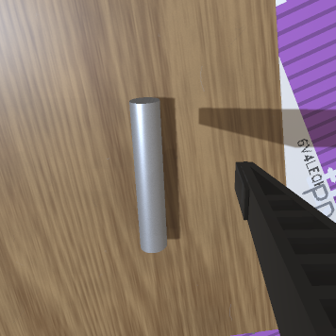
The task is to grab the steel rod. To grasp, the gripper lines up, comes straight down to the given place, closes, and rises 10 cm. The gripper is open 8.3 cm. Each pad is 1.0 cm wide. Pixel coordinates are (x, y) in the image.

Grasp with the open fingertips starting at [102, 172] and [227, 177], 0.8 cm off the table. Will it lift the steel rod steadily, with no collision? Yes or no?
Yes
